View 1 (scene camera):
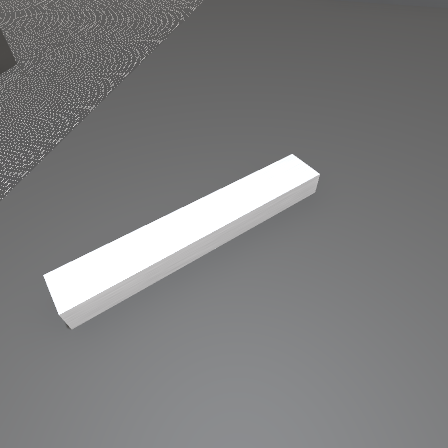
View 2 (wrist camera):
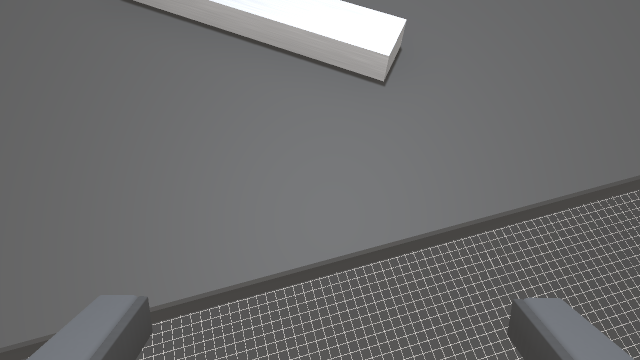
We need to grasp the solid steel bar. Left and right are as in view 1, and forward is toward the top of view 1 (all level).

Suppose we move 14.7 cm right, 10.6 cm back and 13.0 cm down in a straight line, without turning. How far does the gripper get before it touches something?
All the way
